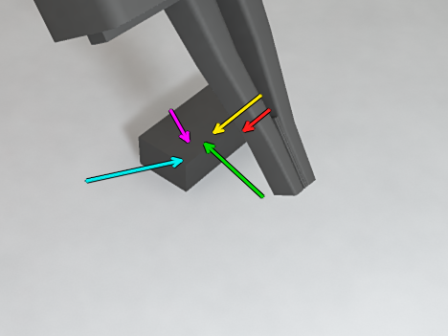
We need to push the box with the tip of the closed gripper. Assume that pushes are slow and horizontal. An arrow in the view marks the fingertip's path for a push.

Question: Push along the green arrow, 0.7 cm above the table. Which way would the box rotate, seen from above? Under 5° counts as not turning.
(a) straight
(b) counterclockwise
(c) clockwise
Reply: a
